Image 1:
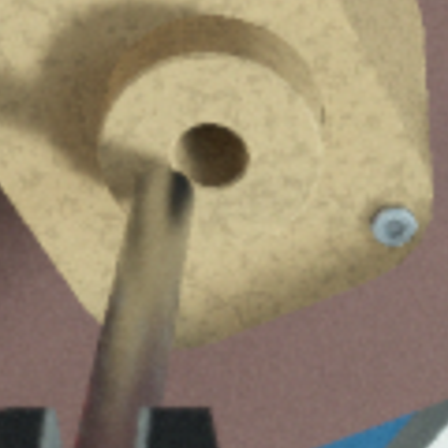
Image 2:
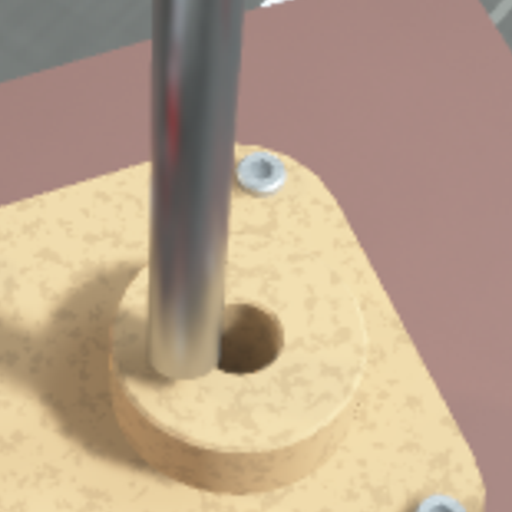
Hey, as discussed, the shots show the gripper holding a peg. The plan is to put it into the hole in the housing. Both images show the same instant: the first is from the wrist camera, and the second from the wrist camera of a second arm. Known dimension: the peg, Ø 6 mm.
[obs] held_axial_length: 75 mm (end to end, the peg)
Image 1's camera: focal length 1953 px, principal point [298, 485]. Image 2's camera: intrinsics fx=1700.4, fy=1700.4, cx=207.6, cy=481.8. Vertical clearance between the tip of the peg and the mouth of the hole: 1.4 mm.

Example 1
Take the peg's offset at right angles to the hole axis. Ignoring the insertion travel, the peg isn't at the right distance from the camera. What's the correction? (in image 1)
Bring it closer to the camera.

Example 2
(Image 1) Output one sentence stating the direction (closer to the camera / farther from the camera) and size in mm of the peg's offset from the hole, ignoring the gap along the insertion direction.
The peg is 3.8 mm farther from the camera.

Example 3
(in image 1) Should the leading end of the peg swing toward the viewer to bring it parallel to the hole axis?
yes

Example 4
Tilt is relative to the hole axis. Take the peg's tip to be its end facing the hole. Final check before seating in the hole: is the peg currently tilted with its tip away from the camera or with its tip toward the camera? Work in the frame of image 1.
It is tilted with its tip 9° away from the camera.

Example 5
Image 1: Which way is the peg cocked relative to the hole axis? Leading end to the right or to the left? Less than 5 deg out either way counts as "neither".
neither

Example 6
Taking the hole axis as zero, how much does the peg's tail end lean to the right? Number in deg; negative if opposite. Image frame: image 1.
-1

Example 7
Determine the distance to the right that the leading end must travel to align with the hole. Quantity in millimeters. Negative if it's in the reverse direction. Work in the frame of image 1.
3.8
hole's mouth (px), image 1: [209, 157]
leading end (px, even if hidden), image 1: [164, 194]
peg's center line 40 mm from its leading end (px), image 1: [124, 399]
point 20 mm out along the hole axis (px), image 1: [196, 277]
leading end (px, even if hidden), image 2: [183, 357]
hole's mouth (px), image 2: [238, 336]
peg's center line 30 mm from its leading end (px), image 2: [195, 64]
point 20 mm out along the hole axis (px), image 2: [250, 186]
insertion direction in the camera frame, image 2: [-0.03, 0.46, 0.89]
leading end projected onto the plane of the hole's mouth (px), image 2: [183, 366]
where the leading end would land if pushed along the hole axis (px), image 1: [165, 186]

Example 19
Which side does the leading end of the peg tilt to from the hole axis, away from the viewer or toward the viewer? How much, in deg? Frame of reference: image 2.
toward, 9 deg
